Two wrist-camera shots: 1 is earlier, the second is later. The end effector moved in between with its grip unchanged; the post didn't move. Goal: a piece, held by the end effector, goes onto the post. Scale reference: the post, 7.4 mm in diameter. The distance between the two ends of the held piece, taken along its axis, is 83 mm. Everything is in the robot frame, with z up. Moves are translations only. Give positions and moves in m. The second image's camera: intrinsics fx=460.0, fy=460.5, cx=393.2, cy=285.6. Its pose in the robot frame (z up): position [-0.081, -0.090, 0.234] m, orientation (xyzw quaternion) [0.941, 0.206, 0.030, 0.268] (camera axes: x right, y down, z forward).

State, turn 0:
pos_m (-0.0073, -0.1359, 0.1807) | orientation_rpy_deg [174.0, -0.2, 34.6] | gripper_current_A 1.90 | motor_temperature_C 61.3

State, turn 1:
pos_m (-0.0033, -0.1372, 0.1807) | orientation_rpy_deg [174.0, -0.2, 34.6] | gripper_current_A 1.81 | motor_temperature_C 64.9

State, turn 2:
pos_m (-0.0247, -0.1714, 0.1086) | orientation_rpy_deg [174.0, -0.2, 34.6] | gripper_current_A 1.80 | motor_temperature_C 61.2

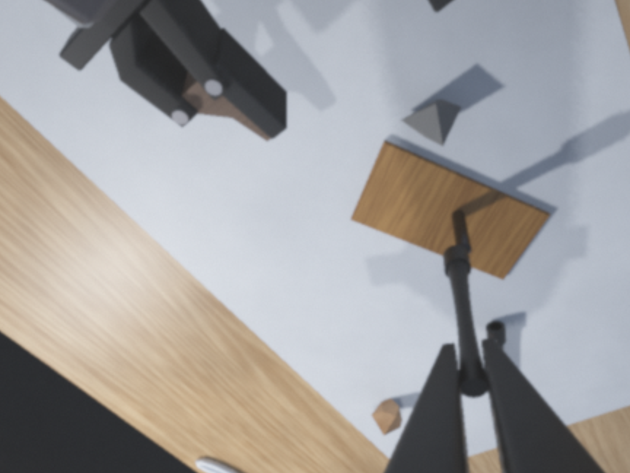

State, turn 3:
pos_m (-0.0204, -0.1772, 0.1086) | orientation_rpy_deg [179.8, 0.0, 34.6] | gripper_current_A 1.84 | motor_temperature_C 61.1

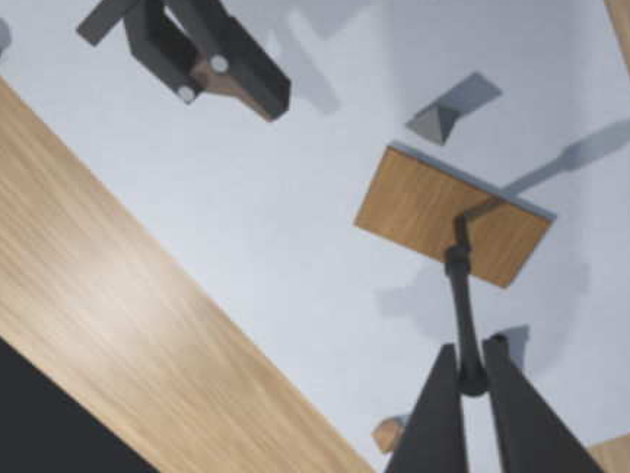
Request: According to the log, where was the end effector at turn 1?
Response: (-0.0033, -0.1372, 0.1807)
